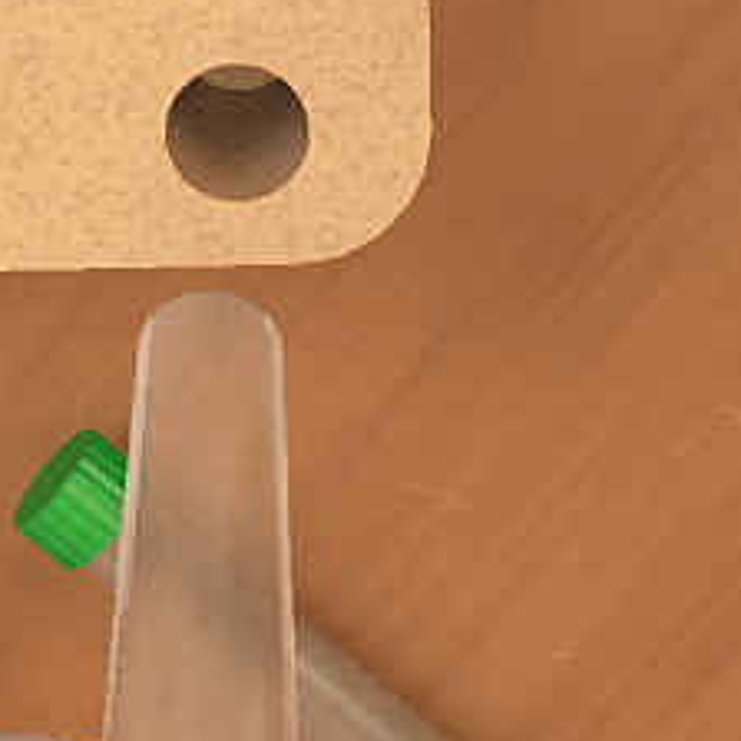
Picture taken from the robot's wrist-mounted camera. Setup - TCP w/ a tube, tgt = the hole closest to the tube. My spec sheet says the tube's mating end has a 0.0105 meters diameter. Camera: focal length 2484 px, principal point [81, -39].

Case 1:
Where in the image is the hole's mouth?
[237, 133]
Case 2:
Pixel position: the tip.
[210, 350]
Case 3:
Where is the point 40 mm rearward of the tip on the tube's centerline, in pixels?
[202, 663]
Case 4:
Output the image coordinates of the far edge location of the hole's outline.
[235, 201]
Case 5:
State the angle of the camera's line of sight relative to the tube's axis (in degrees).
26°
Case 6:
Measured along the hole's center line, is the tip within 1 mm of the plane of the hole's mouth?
No
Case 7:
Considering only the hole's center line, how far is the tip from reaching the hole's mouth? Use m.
0.0432 m
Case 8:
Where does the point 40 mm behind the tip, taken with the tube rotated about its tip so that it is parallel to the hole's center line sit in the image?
[200, 623]
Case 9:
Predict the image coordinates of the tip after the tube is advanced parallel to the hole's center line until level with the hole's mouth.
[217, 163]
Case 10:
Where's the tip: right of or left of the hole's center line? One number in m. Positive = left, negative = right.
+0.0017
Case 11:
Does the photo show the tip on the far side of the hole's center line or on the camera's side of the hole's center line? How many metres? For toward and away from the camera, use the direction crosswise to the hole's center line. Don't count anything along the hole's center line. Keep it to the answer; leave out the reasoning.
Far side, 0.0028 m
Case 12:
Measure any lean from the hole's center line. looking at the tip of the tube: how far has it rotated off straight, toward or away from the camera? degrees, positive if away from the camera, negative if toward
-4°
